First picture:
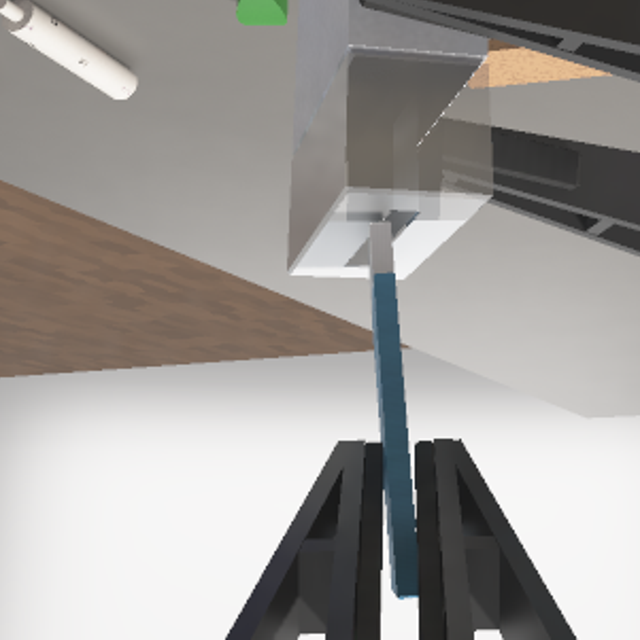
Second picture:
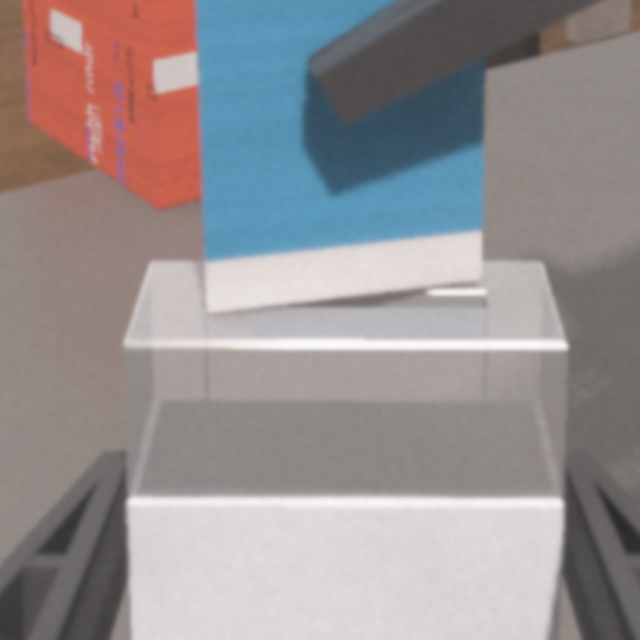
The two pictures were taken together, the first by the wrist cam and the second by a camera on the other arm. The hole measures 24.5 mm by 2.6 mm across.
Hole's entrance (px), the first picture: (379,241)
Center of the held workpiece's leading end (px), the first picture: (378,248)
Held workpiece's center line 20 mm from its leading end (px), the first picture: (394,454)
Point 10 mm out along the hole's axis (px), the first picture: (378,340)
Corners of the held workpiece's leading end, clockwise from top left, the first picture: (369,222), (390,220), (386,270), (368,271)
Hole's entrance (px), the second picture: (345,298)
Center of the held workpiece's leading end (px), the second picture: (344,290)
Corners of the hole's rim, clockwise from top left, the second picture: (206,290), (484,291), (487,306), (203,305)
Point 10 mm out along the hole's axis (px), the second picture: (345,190)
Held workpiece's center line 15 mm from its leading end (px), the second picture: (343,133)
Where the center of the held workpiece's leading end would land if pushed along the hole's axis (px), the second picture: (344,298)
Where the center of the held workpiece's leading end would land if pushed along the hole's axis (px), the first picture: (378,241)
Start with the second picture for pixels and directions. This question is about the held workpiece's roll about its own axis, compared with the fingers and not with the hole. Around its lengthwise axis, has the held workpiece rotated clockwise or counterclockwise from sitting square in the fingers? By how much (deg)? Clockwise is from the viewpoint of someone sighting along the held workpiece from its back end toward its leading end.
1° clockwise
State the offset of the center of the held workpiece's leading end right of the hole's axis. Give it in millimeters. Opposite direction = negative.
-0.1
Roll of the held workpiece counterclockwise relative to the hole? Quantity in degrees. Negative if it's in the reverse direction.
12
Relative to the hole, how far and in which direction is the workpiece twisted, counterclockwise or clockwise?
It's twisted 12° counterclockwise.
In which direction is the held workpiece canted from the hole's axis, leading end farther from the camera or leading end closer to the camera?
Farther
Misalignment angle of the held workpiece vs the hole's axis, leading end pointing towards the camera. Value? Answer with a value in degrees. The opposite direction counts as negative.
-5
